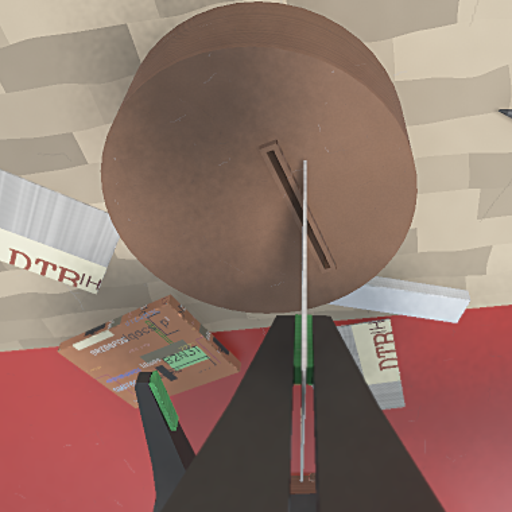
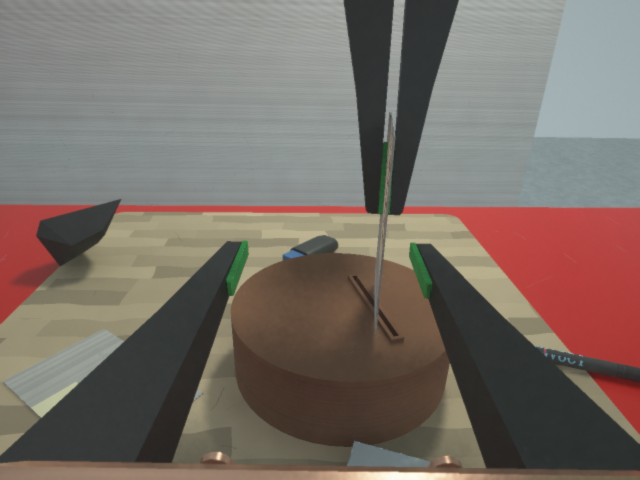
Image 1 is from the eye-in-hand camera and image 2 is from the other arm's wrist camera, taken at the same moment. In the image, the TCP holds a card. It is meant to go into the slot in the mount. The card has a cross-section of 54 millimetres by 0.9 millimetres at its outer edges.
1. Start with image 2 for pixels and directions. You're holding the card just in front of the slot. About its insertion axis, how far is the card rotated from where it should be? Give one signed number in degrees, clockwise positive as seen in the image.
+23°

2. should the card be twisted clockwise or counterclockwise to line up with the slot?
counterclockwise

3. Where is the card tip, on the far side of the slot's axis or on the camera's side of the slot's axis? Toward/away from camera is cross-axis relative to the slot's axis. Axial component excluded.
camera's side

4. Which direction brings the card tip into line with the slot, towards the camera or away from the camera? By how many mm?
away, 3 mm

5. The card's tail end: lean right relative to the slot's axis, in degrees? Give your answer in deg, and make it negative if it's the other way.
0
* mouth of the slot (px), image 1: [301, 215]
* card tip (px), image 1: [304, 226]
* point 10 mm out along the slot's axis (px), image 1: [301, 232]
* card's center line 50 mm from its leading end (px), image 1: [303, 329]
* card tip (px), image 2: [375, 300]
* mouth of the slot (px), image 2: [373, 302]
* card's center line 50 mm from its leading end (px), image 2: [384, 205]
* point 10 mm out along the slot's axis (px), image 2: [374, 285]
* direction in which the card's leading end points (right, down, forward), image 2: [-0.03, 0.90, 0.44]
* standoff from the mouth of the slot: 3 mm
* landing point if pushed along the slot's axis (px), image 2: [374, 305]
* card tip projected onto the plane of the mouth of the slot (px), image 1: [304, 221]

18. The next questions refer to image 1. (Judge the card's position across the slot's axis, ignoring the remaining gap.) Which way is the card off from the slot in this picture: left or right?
right

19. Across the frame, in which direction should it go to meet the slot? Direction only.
left

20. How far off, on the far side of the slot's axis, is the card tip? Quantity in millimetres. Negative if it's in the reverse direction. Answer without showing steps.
3

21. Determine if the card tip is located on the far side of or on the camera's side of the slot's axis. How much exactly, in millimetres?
far side, 3 mm
